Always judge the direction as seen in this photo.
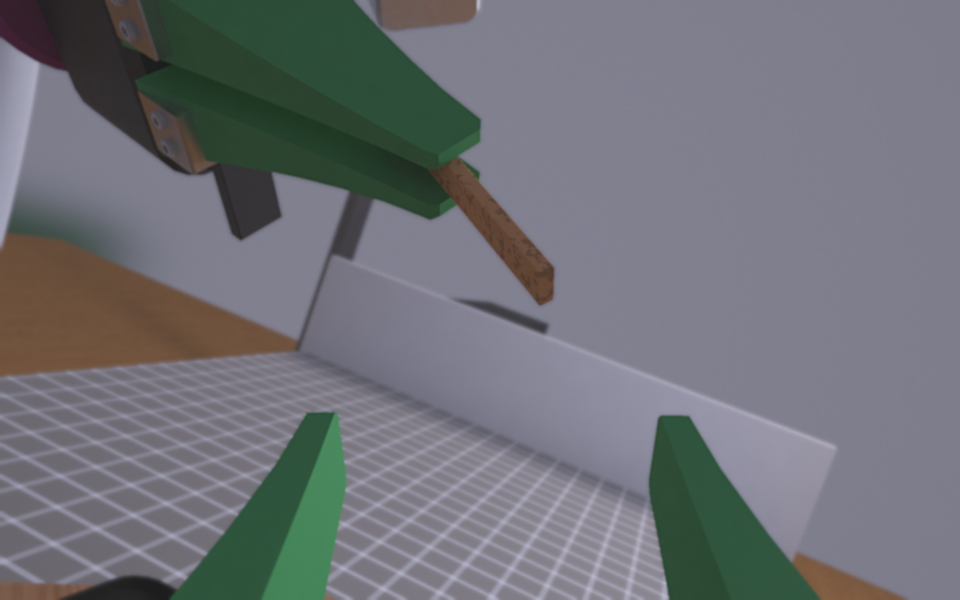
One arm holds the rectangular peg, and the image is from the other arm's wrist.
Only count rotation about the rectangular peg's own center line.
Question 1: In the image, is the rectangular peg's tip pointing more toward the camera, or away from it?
toward
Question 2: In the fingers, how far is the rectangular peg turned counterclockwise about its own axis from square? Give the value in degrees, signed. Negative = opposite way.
5
